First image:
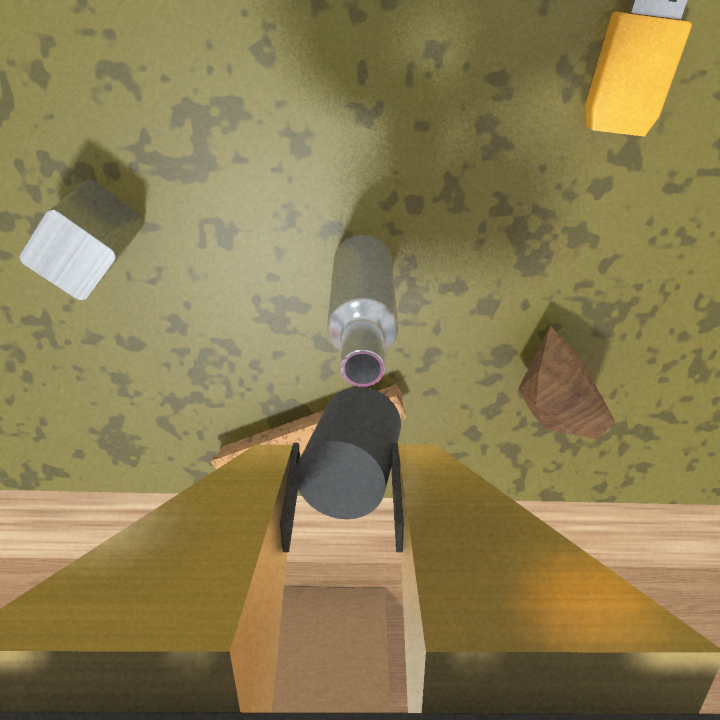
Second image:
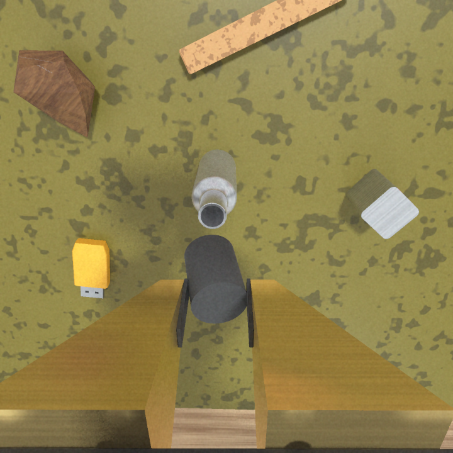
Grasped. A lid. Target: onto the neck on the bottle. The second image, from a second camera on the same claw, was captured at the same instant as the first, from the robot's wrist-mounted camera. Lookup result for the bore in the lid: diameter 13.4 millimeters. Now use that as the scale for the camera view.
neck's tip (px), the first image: (362, 369)
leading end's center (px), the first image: (362, 421)
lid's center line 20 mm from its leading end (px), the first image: (343, 470)
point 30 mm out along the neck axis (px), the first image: (362, 445)
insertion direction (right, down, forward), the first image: [0.00, -0.55, 0.84]
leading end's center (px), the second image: (209, 254)
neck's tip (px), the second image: (212, 216)
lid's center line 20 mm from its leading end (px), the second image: (218, 295)
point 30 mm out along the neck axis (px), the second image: (208, 253)
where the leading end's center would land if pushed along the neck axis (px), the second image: (212, 223)
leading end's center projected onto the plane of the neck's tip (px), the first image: (362, 359)
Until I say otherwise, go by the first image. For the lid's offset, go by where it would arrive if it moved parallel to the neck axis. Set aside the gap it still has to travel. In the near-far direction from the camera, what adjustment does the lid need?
Move it farther from the camera.
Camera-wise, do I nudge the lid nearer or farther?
farther
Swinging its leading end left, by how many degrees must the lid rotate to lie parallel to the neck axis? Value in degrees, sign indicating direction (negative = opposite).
10
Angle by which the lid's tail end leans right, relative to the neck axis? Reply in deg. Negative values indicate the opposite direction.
-10
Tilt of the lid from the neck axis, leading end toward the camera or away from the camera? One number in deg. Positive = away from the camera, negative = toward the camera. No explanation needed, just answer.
10
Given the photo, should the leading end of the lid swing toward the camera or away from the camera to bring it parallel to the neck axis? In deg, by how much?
toward, 10 degrees
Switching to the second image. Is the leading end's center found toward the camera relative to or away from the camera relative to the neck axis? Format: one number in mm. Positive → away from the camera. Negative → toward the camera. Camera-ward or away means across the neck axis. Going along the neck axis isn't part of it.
3.1
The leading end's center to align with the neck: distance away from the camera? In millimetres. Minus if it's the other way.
-3.1
